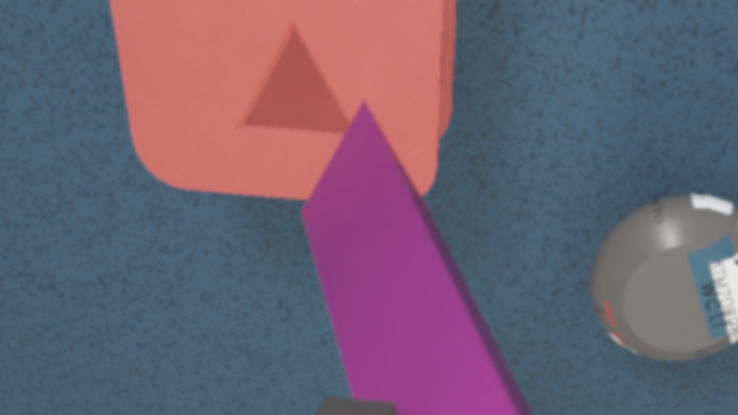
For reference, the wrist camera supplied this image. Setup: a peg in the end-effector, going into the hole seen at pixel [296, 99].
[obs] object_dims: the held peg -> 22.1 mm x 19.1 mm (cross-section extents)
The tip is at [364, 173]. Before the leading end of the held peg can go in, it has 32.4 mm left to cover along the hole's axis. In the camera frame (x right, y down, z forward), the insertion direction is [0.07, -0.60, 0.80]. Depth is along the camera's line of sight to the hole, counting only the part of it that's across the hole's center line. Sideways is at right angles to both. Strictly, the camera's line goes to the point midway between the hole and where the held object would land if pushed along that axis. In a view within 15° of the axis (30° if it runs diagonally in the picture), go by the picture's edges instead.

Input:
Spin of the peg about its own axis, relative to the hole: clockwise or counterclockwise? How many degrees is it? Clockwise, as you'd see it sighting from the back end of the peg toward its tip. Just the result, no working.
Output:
0°
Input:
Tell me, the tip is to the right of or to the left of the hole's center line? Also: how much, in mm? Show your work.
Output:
Tip at [364, 173], hole at [296, 99]
Gap along the axis ≈ 32.4 mm
Pushed straight in, it lands at [390, 109]
Its miss has a component of 88.0 px right
Scale that way ≈ 5.24 px/mm
Offset = 88.0 / 5.24 = 16.8 mm
Answer: Right, 16.8 mm
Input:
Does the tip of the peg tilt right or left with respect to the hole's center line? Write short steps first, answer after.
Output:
Tip at [364, 173]
50 mm back along its center line: [431, 332]
If it were straight, that would be at [301, 326]
The difference has a component of 115.5 px right
At about 7.73 px/mm, that's 115.5 / 7.73 = 14.9 mm
Its back end leans asin(14.9 / 50) = 17° that way, so its tip points left
Answer: Left
